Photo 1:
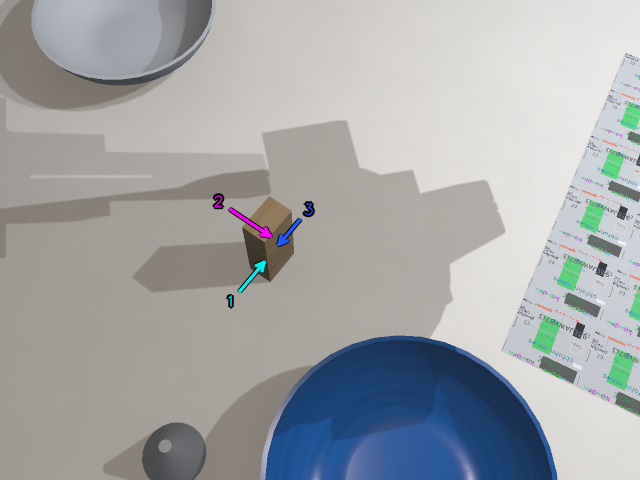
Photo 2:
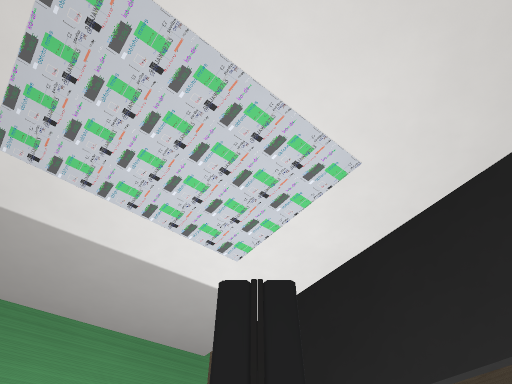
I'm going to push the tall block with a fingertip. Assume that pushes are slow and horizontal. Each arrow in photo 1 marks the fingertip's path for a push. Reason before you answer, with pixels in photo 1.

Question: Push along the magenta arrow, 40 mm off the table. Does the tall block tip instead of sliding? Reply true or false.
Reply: Center of mass: (269, 241)
Path: (230, 209) to (269, 235)
The push is 40 mm up, and the edge of the base is 9 mm past the center of mass.
Tipping takes table friction over about 0.2, and most tables have more.
Answer: true
